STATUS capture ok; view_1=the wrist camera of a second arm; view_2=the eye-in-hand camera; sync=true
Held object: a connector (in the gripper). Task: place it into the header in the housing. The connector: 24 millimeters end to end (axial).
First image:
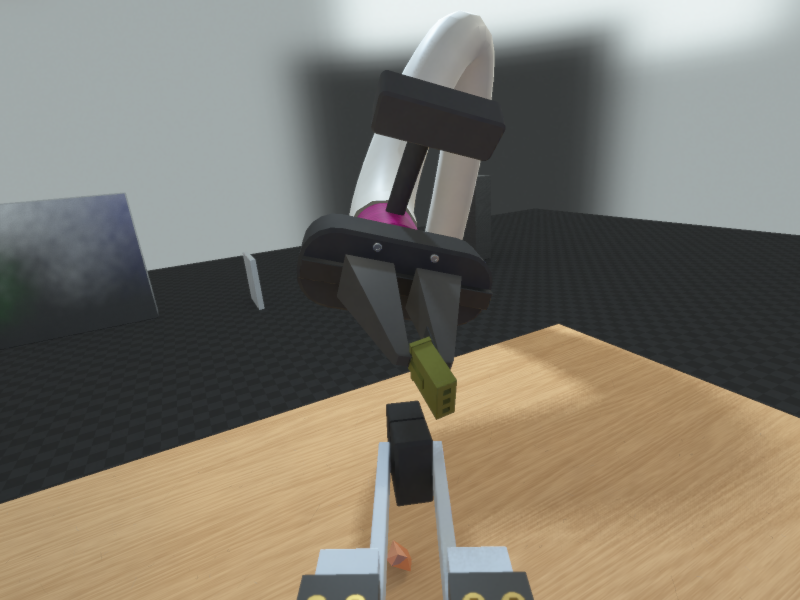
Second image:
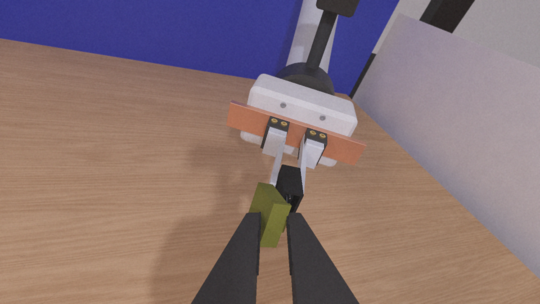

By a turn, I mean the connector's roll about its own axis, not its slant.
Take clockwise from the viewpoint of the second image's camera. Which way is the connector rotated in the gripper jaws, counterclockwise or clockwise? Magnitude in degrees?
Clockwise, 19°
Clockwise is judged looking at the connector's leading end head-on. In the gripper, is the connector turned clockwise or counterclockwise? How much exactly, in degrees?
Counterclockwise, 19°
